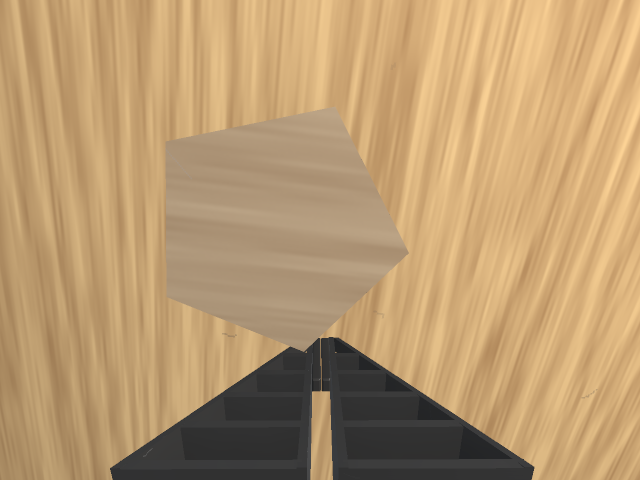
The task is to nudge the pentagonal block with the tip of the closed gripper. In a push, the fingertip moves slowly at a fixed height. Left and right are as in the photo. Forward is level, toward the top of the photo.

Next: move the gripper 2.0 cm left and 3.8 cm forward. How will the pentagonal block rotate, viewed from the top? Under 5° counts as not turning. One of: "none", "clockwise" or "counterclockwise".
clockwise
